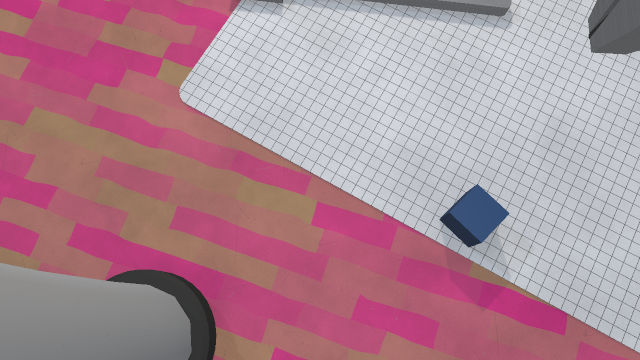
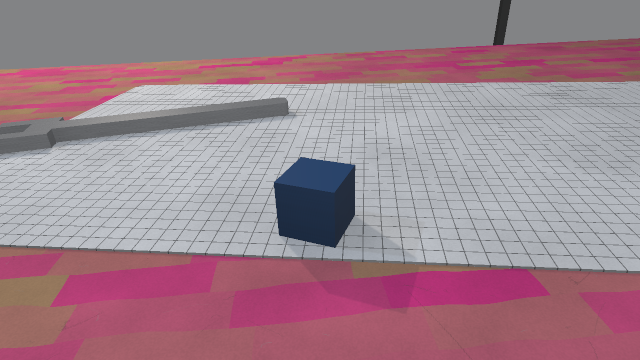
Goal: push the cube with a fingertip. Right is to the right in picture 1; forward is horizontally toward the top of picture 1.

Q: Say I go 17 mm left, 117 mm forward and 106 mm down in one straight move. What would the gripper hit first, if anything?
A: Nothing
